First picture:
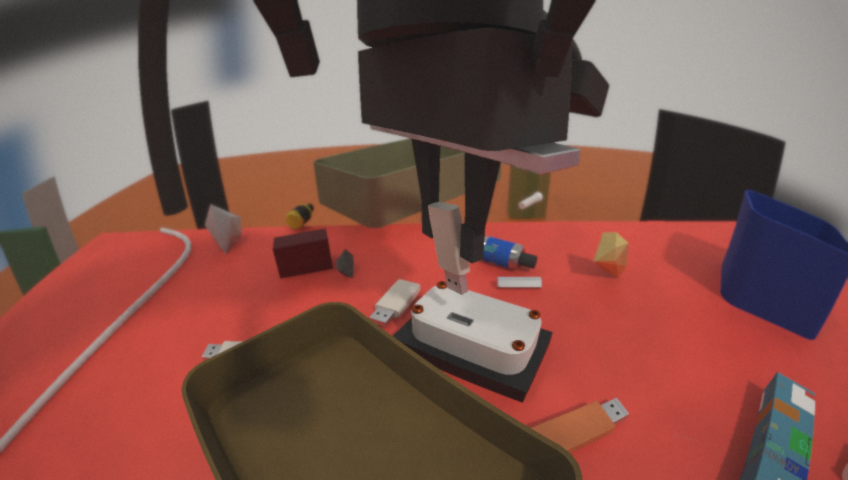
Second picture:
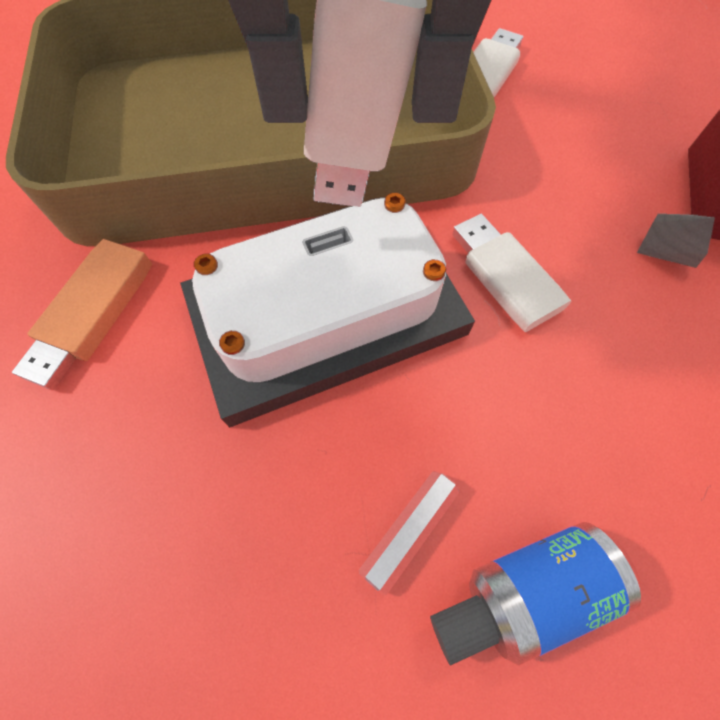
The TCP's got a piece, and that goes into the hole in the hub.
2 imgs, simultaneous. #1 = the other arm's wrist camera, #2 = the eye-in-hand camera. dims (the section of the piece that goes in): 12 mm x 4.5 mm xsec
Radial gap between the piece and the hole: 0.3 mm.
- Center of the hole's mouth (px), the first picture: [460, 319]
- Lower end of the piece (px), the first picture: [457, 289]
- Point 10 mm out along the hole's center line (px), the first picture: [461, 304]
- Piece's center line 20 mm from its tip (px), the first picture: [451, 254]
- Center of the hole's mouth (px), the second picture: [327, 240]
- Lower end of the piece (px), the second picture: [337, 198]
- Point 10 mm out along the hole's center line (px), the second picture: [325, 216]
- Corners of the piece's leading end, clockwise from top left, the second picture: [314, 188], [360, 195], [361, 207], [313, 201]
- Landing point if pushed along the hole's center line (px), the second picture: [340, 242]
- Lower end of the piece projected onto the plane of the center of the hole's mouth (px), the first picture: [456, 315]

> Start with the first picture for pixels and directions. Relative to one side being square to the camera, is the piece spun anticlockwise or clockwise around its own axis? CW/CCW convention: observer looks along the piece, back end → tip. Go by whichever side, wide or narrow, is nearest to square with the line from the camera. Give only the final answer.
Anticlockwise

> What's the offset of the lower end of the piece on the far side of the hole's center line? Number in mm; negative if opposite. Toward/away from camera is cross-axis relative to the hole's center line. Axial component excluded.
+3.0

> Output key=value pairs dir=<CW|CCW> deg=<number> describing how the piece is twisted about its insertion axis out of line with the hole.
dir=CW deg=23

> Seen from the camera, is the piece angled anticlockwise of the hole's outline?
No
